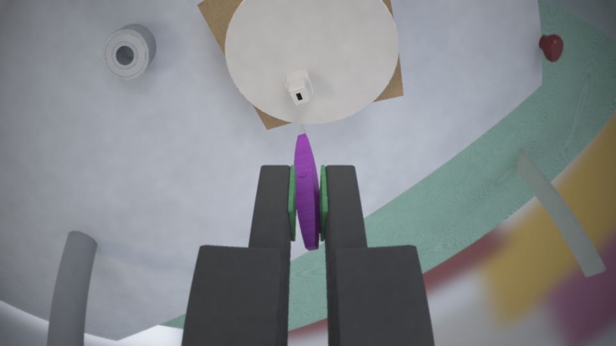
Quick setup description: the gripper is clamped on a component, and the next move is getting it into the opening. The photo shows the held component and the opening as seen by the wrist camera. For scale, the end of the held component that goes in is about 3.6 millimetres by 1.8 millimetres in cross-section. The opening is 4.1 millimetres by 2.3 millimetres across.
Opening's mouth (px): (299, 96)
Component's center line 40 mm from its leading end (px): (309, 219)
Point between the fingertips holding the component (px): (307, 183)
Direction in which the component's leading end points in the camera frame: [-0.07, -0.83, 0.55]
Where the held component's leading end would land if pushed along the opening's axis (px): (302, 96)
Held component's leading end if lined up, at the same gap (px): (299, 127)

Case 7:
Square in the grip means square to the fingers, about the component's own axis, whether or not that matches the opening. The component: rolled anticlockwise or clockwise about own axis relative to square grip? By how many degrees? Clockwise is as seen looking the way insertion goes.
Can't tell exactly from this view: somewhere between 8° anticlockwise and 46° anticlockwise. A closer look or another angle would help.

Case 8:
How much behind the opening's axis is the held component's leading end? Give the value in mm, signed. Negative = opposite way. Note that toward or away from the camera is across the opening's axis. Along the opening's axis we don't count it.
0

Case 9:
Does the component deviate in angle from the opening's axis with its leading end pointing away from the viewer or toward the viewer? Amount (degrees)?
Toward, 6°

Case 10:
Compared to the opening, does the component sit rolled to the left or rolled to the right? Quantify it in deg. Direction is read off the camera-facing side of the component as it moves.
Can't tell exactly from this view: somewhere between 11° left and 27° right. A closer look or another angle would help.

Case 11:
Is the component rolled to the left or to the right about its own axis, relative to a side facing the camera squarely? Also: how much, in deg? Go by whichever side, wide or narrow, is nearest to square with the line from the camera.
Unclear from this view: somewhere between 41° left and 4° left. A closer look or another angle would help.

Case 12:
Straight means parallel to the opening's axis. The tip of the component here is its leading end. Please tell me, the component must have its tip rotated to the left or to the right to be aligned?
To the right.

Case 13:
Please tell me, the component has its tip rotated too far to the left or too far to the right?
Too far to the left.
